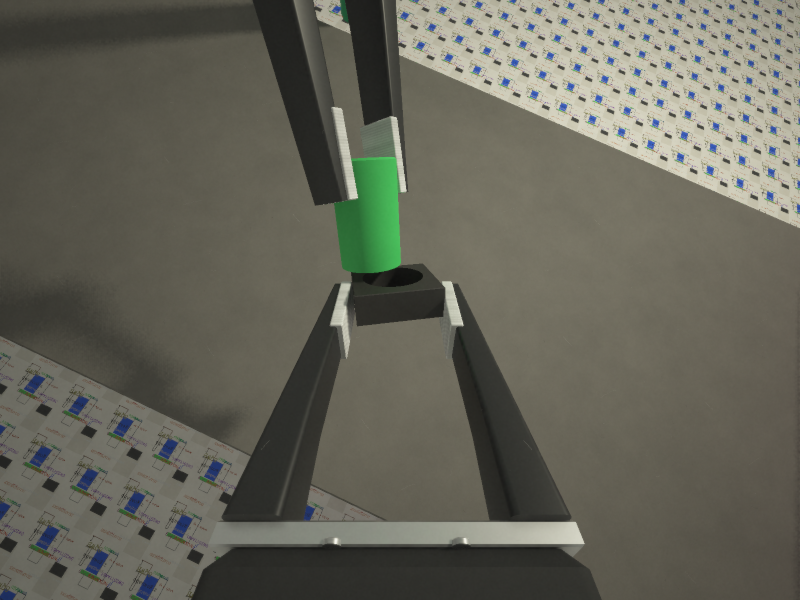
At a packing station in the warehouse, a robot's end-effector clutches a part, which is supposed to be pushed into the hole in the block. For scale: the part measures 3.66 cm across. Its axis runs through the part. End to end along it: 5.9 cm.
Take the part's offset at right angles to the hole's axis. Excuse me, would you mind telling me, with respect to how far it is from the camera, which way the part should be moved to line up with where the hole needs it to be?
Nearer the camera
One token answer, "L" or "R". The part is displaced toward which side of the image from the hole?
L
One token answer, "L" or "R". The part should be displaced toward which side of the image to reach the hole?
R
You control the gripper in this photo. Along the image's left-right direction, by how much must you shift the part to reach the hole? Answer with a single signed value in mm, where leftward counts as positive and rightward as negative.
-12.5 mm
